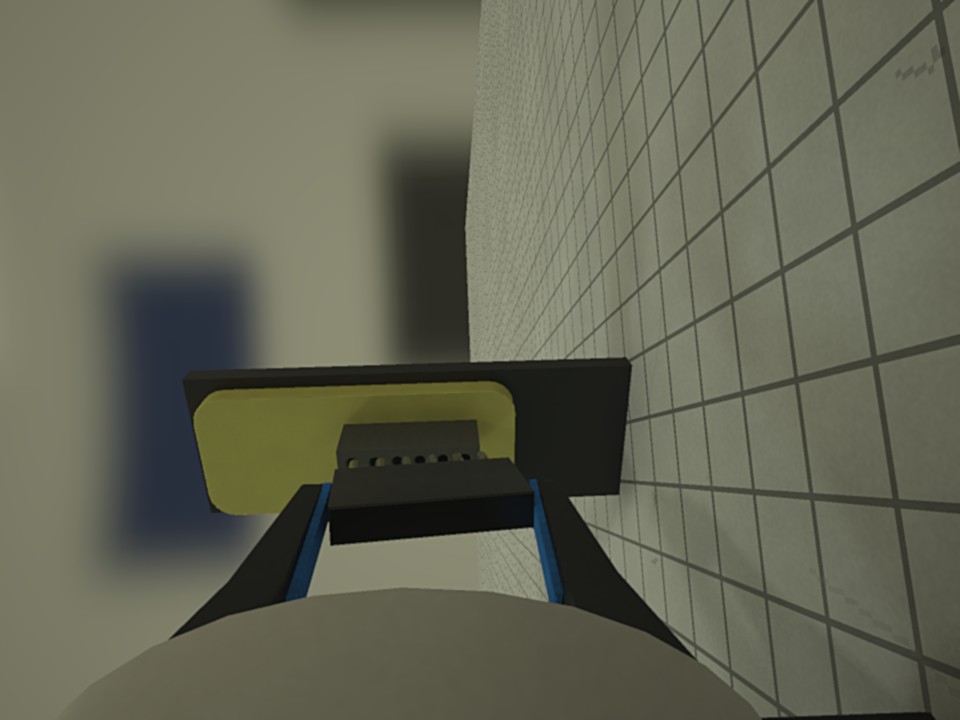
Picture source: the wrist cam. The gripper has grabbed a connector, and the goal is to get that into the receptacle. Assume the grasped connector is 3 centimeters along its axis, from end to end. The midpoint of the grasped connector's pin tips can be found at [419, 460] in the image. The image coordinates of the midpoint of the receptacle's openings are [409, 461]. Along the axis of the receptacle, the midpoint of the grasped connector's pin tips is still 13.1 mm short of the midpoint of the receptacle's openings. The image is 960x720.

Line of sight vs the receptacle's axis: 33°
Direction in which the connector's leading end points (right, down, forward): [-0.18, -0.14, 0.98]
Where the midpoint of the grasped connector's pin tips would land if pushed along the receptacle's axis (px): [420, 427]
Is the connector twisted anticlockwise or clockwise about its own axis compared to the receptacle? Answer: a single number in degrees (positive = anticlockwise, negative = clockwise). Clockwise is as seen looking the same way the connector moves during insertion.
-1
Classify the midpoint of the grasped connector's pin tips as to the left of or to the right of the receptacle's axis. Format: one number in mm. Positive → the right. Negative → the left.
2.1
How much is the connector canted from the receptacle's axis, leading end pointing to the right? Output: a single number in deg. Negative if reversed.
-5
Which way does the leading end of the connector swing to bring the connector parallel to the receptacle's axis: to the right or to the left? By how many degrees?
5° right
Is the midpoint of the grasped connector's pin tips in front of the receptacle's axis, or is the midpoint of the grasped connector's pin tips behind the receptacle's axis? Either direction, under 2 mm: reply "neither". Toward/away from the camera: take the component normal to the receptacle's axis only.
In front
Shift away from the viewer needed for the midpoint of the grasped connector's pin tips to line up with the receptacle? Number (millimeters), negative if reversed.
8.9
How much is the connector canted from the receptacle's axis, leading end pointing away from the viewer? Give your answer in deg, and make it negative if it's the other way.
16
